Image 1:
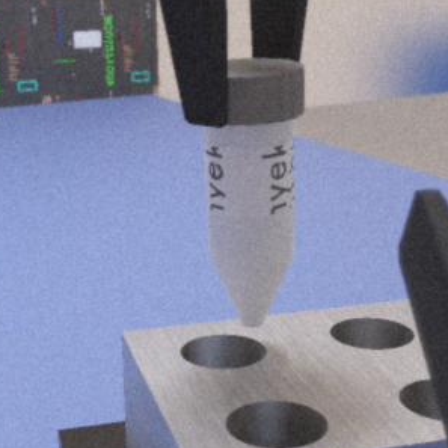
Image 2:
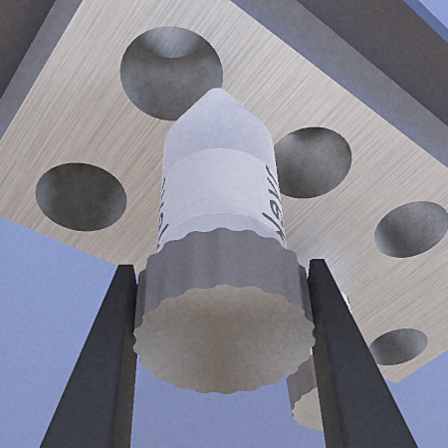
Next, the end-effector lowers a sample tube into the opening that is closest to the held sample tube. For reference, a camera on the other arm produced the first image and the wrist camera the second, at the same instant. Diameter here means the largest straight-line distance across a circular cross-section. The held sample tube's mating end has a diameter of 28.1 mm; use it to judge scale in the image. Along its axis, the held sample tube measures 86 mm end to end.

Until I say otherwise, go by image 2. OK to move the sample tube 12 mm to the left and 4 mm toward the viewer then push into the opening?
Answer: Not yet. Swing the sample tube's back end 3° to the right, pivoting on its leading end. Then make that move, and guide it straight in.
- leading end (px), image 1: [252, 323]
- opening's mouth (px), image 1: [223, 351]
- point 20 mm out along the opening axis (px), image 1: [222, 294]
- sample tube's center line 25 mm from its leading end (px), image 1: [251, 254]
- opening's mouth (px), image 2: [172, 76]
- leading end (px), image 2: [217, 99]
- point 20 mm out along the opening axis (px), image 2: [174, 115]
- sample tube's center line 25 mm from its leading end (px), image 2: [219, 152]
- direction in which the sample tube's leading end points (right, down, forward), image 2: [-0.07, -0.76, 0.65]
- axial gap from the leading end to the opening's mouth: 7 mm
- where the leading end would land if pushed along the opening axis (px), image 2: [215, 86]
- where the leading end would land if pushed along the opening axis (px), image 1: [252, 341]
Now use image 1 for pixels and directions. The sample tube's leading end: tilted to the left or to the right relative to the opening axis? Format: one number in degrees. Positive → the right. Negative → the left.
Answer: 1
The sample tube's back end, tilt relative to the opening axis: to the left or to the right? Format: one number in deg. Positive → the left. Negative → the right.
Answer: 1
